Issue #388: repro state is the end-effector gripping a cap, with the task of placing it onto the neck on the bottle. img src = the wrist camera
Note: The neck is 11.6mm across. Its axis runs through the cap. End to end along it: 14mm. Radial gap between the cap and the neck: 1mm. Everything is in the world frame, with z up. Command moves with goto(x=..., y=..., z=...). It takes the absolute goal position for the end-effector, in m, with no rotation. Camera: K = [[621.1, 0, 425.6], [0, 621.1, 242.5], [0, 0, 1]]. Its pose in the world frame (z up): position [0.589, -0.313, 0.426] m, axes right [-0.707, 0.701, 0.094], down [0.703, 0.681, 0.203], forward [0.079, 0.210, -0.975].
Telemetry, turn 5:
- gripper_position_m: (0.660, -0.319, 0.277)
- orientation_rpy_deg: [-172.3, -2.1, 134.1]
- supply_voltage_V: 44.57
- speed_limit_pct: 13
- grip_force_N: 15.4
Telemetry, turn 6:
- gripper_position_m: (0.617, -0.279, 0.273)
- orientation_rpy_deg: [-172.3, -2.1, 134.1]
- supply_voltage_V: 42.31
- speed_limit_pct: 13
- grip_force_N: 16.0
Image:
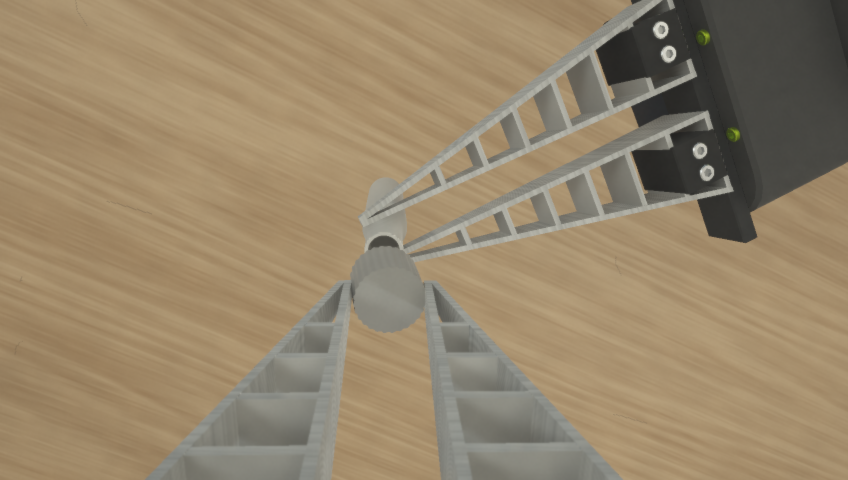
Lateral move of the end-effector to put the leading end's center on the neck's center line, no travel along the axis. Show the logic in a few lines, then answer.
Now at (0.617, -0.279, 0.273)
Move by (-0.001, -0.001, 0.000)
x: 0.617 - 0.001 = 0.616
y: -0.279 - 0.001 = -0.280
z: 0.273 + 0.000 = 0.273
=> goto(x=0.616, y=-0.280, z=0.273)
